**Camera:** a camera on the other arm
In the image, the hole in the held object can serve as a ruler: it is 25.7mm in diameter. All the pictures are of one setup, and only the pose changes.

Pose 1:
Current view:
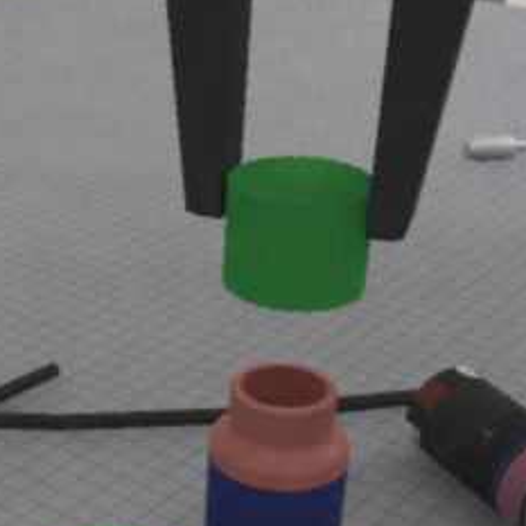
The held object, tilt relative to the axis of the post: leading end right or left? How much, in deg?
0°
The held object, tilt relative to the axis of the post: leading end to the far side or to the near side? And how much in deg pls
0°
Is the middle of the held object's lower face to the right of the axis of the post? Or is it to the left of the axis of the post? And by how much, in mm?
0.0 mm
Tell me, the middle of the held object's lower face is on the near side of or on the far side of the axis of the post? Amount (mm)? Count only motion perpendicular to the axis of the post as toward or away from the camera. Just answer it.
0.0 mm
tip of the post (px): (283, 386)
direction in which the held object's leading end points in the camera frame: [0.00, 0.87, 0.49]

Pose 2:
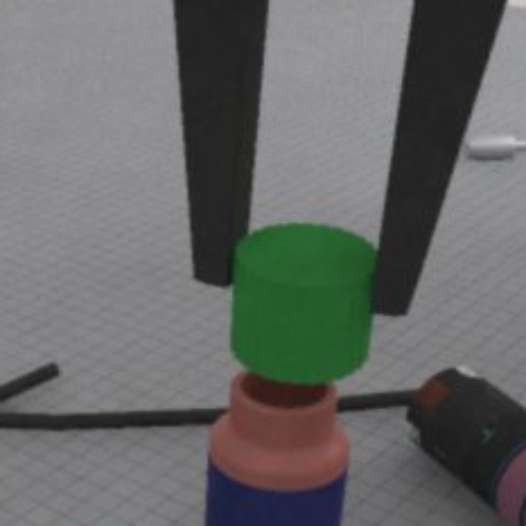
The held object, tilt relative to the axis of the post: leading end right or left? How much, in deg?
0°
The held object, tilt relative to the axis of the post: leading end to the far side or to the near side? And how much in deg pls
far side, 4°
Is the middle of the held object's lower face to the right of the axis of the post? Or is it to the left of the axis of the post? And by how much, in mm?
right, 2.5 mm
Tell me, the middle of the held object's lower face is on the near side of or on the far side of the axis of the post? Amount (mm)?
far side, 0.6 mm
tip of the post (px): (283, 386)
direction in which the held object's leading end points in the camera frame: [0.02, 0.83, 0.55]

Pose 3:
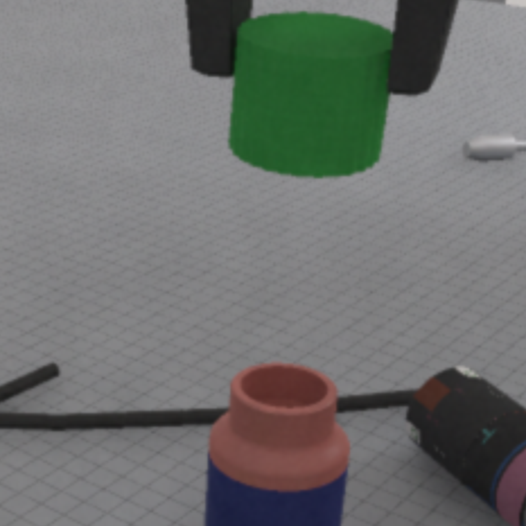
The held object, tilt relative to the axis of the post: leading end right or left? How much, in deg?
left, 2°
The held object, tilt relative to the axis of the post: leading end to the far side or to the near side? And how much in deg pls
far side, 3°
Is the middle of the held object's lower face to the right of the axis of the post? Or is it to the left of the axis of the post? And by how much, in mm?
left, 0.2 mm
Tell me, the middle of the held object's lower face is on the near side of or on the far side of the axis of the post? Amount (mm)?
near side, 2.0 mm
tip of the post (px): (283, 386)
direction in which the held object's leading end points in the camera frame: [-0.02, 0.84, 0.55]

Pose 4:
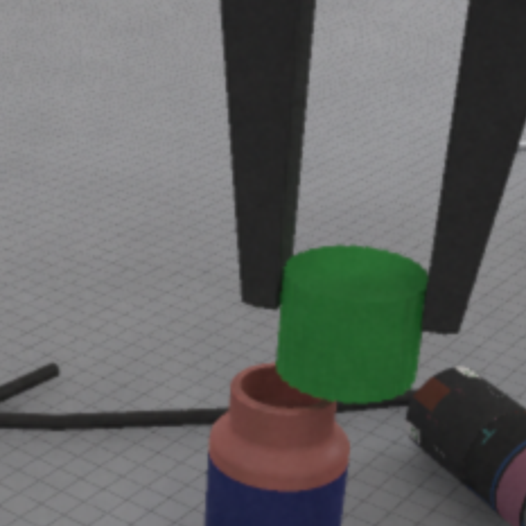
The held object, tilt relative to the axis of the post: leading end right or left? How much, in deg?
0°
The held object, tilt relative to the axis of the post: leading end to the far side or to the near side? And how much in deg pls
0°
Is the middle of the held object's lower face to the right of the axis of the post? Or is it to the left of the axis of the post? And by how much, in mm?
right, 13.2 mm
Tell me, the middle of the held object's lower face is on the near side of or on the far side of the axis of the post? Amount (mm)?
near side, 1.4 mm
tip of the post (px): (283, 386)
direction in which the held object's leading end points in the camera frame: [0.00, 0.87, 0.49]

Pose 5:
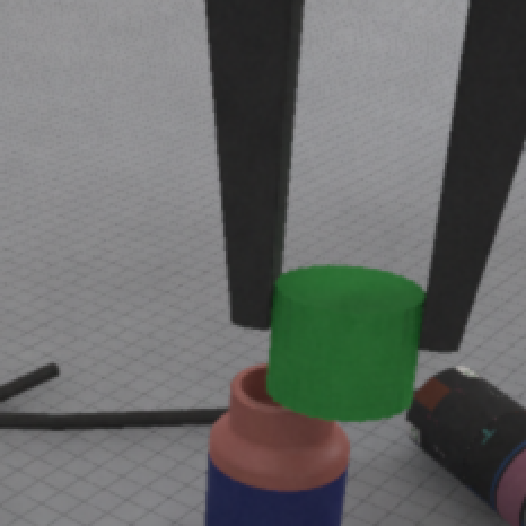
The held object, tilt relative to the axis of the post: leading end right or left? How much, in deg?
0°
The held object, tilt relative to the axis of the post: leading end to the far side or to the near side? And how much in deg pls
near side, 5°
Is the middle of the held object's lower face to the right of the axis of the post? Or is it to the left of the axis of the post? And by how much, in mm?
right, 11.9 mm
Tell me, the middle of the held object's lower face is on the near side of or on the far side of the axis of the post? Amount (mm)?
near side, 14.0 mm
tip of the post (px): (283, 386)
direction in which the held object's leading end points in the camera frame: [-0.02, 0.91, 0.42]

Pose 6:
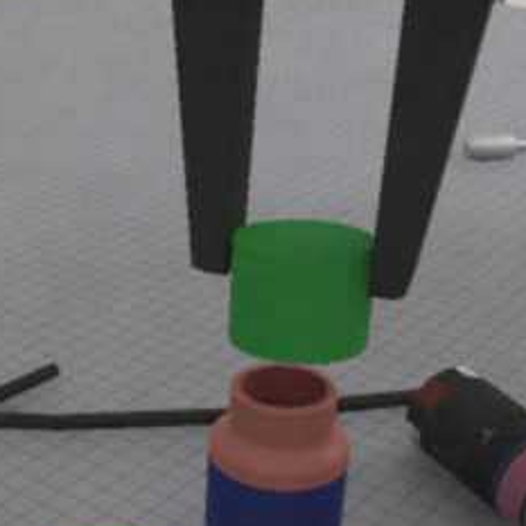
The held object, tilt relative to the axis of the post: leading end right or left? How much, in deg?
right, 1°
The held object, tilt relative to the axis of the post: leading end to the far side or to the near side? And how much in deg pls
near side, 6°
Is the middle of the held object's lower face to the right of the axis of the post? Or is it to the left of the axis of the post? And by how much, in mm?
right, 2.1 mm
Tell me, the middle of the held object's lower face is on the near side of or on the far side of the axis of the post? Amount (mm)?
near side, 0.7 mm
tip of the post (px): (283, 386)
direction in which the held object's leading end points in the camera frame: [0.00, 0.92, 0.40]

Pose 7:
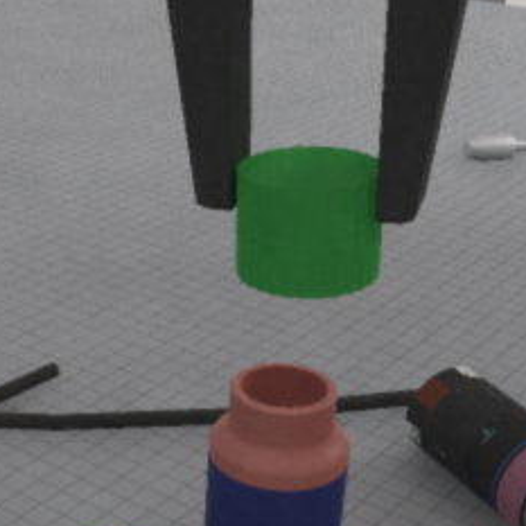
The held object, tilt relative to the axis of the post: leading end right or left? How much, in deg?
right, 3°
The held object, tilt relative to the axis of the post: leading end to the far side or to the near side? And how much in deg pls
near side, 1°
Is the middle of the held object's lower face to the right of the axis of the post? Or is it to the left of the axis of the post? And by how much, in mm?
right, 2.8 mm
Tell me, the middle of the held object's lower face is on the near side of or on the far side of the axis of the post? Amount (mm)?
far side, 2.8 mm
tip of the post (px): (283, 386)
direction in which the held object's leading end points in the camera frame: [0.05, 0.88, 0.47]

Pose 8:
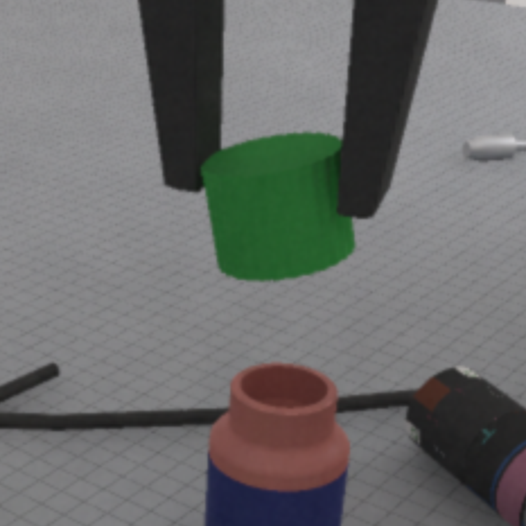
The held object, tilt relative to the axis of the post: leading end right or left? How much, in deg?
right, 12°
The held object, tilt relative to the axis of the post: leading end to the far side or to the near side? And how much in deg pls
near side, 2°
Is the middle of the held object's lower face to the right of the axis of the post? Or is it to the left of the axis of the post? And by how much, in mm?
left, 2.1 mm
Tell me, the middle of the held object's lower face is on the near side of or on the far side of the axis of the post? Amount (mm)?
far side, 10.5 mm
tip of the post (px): (283, 386)
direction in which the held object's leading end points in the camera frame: [0.20, 0.88, 0.42]
